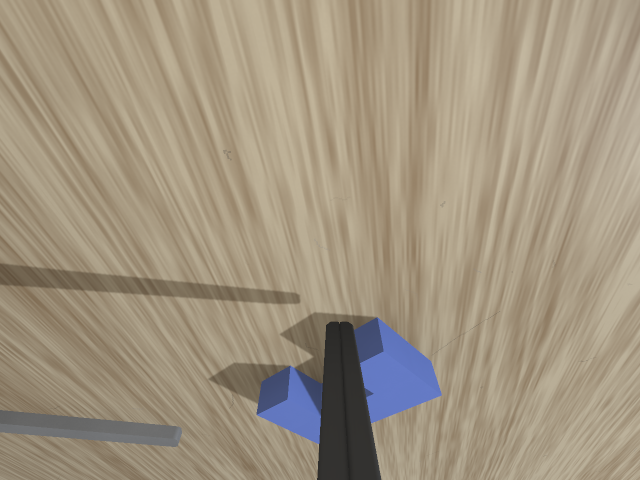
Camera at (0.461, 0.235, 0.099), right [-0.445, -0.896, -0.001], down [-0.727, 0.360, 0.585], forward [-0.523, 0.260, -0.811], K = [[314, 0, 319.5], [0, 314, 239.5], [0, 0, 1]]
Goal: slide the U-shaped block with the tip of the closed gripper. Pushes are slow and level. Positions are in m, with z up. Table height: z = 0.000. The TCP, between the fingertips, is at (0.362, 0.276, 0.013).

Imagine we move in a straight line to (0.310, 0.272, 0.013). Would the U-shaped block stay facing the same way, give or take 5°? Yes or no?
No

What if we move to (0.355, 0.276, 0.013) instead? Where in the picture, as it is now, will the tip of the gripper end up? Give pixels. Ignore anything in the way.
(345, 335)

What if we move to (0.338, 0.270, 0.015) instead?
(371, 356)
